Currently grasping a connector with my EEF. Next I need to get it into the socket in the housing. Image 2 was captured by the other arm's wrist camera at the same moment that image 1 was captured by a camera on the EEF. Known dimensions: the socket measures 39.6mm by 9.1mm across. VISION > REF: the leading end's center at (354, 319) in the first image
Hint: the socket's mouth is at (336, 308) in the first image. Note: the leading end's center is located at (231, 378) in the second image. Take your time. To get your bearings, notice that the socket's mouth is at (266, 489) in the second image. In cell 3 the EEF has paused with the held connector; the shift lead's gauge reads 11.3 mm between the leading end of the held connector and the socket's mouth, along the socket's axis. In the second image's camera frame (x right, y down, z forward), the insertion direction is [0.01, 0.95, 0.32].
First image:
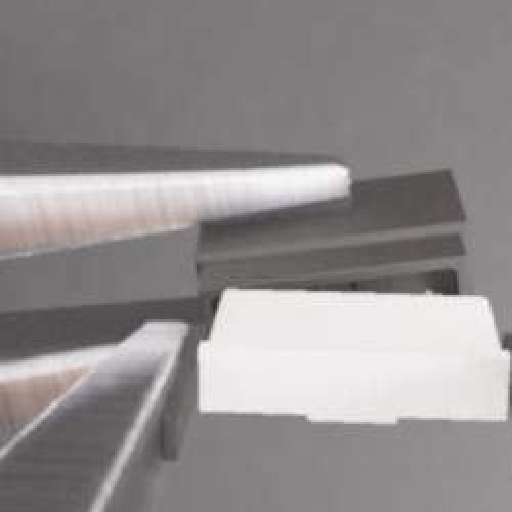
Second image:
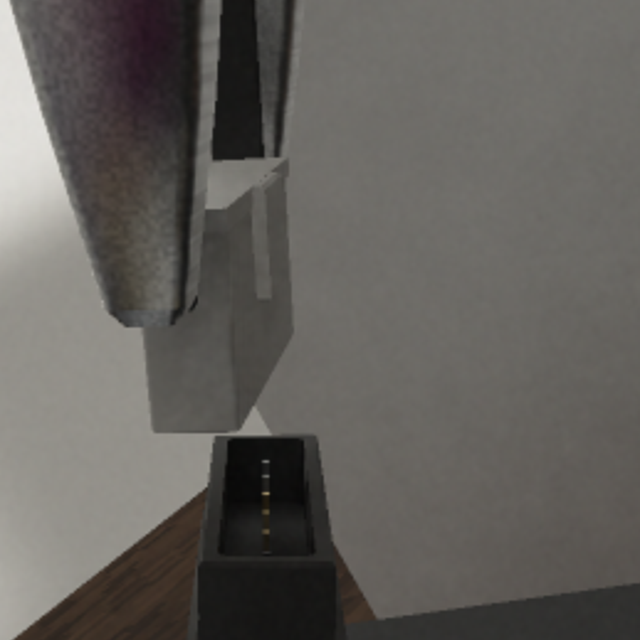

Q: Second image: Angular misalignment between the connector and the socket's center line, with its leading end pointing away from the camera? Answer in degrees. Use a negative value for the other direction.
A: 2
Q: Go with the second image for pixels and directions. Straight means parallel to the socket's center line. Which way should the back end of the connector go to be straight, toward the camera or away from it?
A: Away from the camera, by 2°.
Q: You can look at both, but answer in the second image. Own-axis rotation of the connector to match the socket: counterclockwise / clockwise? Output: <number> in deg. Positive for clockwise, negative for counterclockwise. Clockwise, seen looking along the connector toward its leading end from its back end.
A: -9
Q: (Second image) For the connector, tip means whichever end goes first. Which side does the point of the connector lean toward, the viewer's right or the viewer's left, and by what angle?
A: The viewer's right, 3°
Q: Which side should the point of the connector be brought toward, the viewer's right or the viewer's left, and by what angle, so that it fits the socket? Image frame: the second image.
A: The viewer's left, 3°
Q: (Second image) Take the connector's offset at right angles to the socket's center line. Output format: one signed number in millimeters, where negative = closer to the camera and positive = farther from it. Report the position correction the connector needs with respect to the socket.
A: -3.2
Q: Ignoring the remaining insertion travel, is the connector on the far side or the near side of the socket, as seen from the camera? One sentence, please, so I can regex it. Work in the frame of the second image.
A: It is on the far side.
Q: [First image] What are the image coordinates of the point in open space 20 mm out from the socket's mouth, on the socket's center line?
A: (337, 372)
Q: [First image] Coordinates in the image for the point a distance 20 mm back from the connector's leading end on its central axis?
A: (353, 382)
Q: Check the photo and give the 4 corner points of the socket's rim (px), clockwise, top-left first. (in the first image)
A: (209, 298), (456, 267), (462, 318), (219, 348)
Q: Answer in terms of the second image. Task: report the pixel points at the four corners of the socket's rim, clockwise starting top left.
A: (227, 438), (303, 438), (316, 556), (217, 556)
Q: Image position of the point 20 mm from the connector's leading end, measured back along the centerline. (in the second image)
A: (217, 186)
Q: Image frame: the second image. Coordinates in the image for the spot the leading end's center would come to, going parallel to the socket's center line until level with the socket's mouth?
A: (232, 480)
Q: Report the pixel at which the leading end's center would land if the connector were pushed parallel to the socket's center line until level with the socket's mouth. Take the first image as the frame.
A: (352, 285)
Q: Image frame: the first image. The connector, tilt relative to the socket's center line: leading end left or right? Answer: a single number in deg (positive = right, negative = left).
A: 2
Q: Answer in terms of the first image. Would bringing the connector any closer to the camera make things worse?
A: Yes
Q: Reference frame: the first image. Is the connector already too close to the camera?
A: Yes
